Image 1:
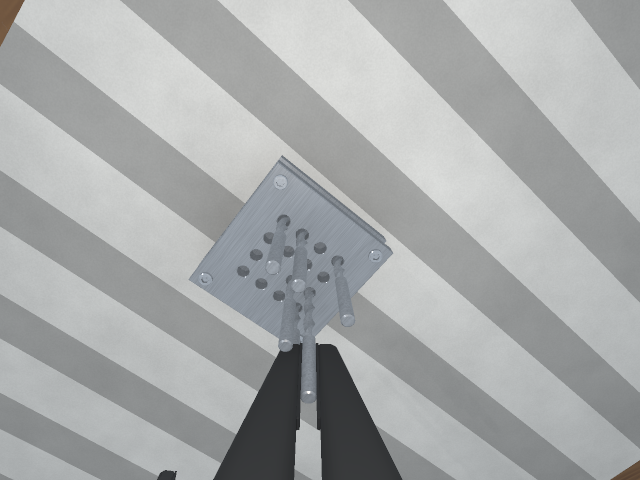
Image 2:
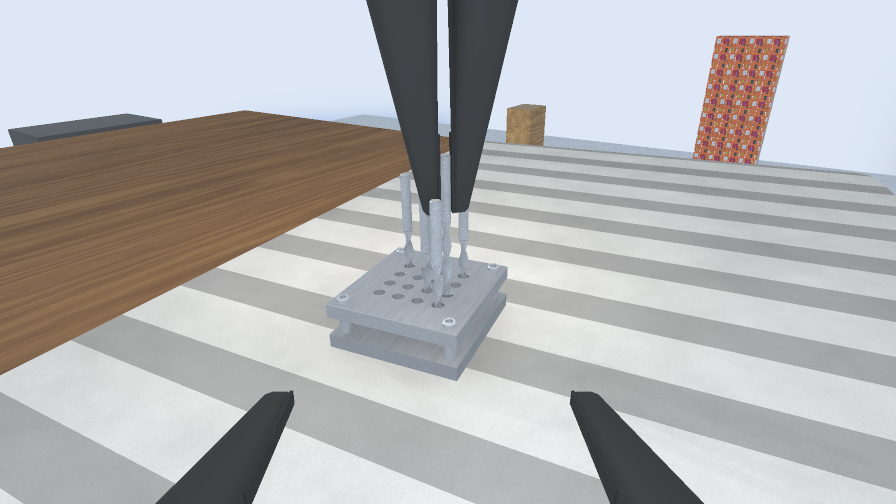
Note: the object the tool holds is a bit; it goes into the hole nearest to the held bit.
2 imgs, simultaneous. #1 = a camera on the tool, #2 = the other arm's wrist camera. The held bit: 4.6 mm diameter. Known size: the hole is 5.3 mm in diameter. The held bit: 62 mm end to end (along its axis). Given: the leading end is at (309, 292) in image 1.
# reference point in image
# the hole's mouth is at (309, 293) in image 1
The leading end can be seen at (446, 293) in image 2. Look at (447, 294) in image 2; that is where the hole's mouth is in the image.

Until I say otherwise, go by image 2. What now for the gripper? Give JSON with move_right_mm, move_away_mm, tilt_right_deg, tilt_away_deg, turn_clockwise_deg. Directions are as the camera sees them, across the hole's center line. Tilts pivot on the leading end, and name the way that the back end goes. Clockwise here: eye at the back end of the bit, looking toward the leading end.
{"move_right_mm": 0.1, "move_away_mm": -0.1, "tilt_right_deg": 0, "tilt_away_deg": 0, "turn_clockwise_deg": 0}
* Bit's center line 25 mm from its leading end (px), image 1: (309, 324)
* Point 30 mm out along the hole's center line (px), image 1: (309, 332)
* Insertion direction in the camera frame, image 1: [-0.02, -0.34, 0.94]
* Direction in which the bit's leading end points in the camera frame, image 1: [-0.02, -0.34, 0.94]
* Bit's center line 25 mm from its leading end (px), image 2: (445, 242)
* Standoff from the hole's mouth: 0.2 mm
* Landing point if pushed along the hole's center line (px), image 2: (446, 294)
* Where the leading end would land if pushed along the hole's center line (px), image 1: (309, 292)
